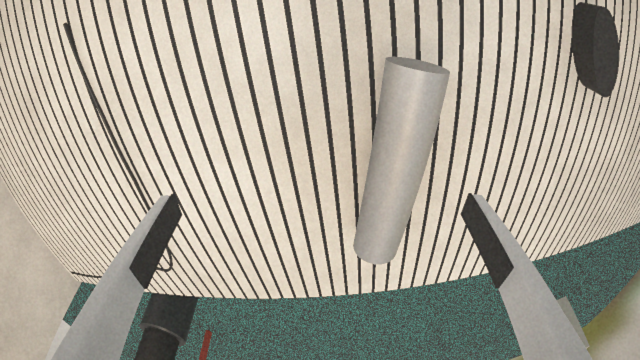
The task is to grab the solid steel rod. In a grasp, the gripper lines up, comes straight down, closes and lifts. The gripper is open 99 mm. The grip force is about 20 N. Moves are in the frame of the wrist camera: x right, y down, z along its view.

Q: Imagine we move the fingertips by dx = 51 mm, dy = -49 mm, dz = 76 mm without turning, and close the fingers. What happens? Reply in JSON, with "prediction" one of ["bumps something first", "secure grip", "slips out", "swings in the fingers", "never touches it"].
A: {"prediction": "swings in the fingers"}

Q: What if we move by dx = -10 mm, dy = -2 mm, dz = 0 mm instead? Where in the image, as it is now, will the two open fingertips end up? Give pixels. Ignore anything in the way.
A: (155, 197) and (438, 198)

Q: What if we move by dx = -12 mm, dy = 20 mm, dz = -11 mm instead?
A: (137, 263) and (442, 270)

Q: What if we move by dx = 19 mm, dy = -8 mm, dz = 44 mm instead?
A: (258, 180) and (454, 180)

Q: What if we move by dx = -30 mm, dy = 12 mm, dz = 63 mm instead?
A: (186, 214) and (356, 216)

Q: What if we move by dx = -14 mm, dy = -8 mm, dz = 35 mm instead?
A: (187, 180) and (398, 180)

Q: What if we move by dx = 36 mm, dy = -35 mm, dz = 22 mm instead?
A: (288, 113) and (502, 122)

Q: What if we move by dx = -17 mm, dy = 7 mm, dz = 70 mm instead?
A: (210, 205) and (377, 206)

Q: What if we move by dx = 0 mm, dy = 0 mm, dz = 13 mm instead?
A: (194, 201) and (448, 201)
